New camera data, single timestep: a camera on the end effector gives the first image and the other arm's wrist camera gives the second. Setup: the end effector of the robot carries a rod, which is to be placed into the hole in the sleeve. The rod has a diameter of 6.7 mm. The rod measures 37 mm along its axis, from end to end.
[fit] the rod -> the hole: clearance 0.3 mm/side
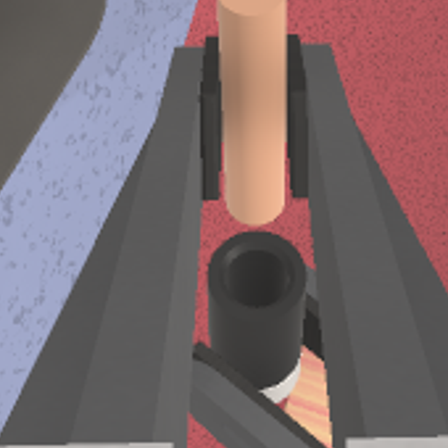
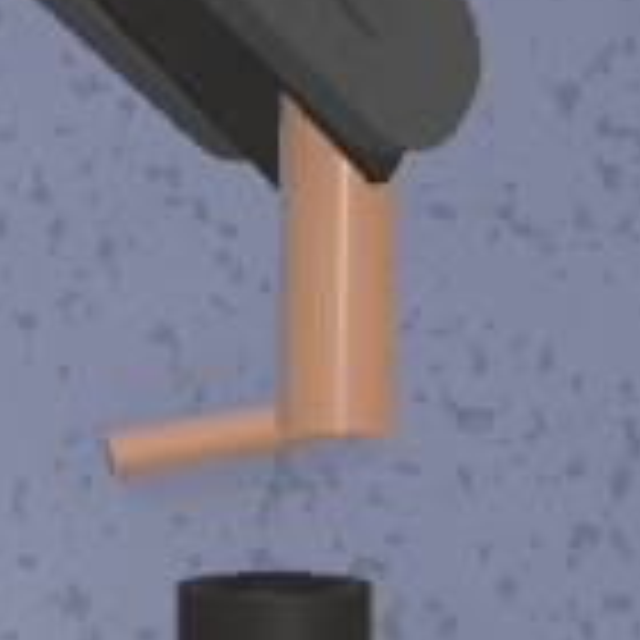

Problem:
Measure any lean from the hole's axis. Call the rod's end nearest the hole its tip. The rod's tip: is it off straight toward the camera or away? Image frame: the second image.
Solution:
Toward, by 2.1°.
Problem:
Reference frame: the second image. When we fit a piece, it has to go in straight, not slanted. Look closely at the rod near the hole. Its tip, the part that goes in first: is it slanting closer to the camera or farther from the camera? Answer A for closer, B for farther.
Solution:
A
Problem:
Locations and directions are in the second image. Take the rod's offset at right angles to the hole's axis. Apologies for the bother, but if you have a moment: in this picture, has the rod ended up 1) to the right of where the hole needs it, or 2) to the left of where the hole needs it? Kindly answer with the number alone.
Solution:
1
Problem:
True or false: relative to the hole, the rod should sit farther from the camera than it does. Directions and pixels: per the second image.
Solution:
False
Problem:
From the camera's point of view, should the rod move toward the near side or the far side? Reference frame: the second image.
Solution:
Toward the near side.
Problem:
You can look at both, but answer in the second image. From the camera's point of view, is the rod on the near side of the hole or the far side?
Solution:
The far side.
